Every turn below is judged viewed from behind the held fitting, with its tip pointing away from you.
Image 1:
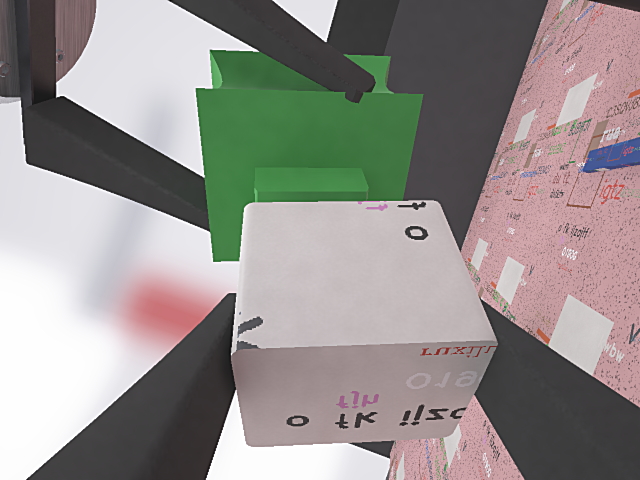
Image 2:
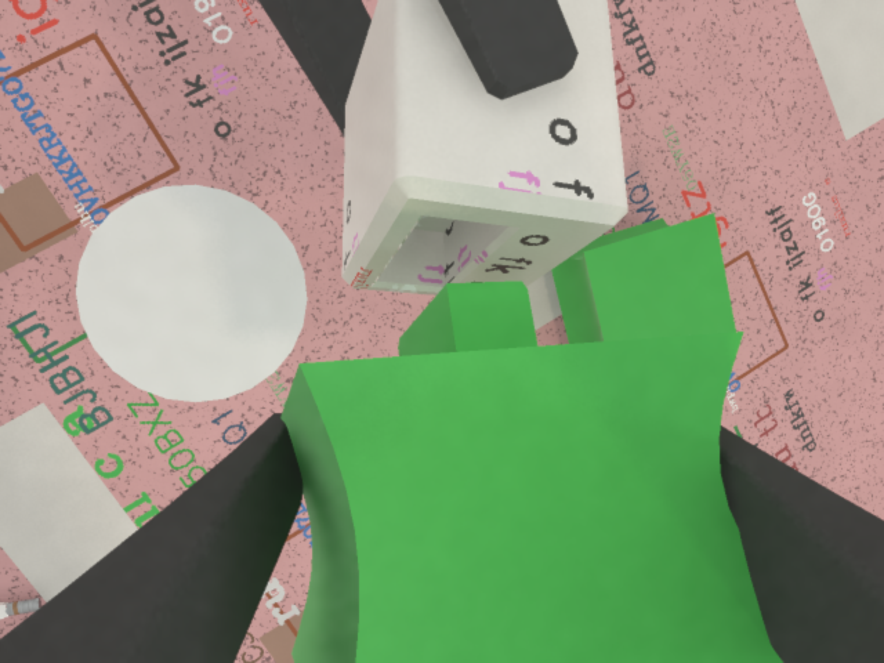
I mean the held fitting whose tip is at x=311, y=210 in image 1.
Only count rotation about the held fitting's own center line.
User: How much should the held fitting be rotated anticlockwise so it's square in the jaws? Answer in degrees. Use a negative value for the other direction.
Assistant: +17
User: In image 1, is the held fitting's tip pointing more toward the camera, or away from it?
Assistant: toward
